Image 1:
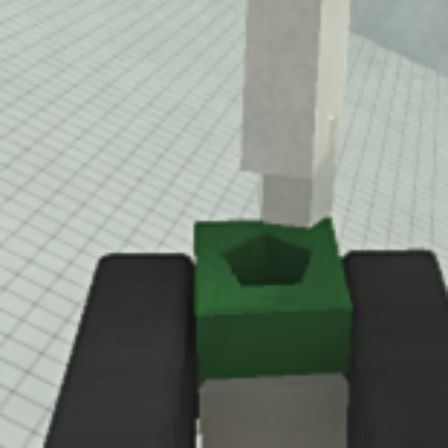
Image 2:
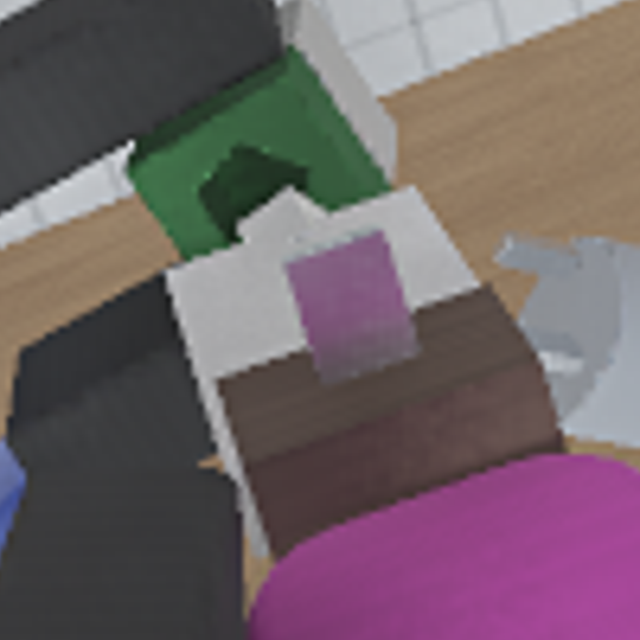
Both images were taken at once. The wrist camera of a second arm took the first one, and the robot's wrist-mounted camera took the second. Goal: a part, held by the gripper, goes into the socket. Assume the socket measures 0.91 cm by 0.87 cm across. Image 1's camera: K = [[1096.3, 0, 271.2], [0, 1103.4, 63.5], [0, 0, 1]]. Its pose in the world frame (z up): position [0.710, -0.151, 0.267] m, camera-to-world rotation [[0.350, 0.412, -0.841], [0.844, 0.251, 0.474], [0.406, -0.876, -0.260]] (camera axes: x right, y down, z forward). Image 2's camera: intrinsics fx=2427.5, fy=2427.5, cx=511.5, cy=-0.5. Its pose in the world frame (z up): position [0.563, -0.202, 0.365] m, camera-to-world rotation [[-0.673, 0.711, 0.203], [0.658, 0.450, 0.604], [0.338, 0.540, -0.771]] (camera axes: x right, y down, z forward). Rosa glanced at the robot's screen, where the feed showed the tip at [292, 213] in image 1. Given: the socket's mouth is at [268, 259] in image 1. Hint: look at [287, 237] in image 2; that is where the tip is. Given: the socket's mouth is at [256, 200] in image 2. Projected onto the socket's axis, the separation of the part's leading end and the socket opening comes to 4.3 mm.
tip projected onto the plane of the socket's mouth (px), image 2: [291, 216]
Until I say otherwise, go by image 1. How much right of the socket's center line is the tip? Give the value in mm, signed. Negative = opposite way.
2.4
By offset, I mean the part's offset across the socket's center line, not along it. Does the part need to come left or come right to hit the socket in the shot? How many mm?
Left, 2.4 mm
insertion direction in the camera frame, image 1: [0.00, 0.90, 0.44]
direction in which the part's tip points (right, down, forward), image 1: [-0.04, 0.97, 0.23]
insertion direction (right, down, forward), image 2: [-0.02, -0.29, 0.96]
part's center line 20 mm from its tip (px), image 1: [302, 16]
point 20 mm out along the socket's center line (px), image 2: [233, 306]
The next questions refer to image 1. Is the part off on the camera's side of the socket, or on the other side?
the other side
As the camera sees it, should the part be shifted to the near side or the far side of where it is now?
the near side
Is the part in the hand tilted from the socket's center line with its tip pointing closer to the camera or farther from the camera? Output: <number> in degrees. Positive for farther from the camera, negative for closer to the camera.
-13
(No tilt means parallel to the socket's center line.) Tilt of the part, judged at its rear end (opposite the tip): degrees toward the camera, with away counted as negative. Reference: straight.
-13°
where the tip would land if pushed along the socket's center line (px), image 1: [291, 249]
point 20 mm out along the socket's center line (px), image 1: [268, 81]
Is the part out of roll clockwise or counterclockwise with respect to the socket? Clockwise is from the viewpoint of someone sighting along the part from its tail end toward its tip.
clockwise
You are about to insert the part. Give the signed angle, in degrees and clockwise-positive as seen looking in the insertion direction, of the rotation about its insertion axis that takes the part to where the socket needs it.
-17°
